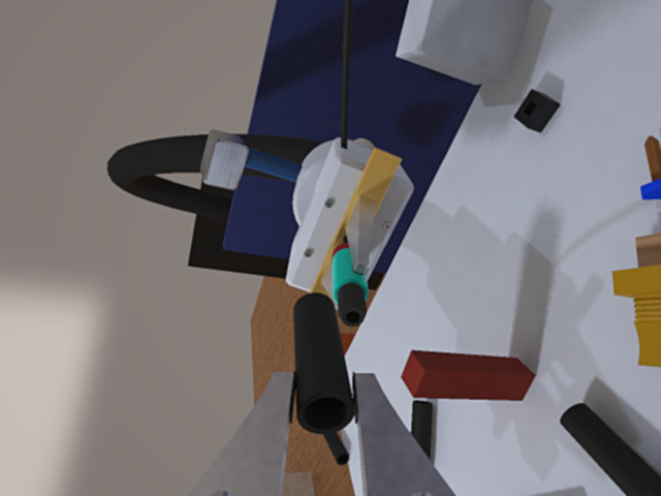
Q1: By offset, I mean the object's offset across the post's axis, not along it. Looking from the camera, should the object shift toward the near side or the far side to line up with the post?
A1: Far side
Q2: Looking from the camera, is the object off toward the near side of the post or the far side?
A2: Near side
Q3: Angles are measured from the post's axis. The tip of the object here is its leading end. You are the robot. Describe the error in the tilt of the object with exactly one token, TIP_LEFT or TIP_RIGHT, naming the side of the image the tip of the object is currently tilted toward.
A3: TIP_LEFT
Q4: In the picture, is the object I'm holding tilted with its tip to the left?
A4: Yes
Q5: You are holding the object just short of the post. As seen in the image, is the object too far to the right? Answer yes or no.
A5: No
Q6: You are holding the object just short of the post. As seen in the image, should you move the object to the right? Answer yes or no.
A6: Yes
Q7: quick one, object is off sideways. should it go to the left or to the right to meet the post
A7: to the right
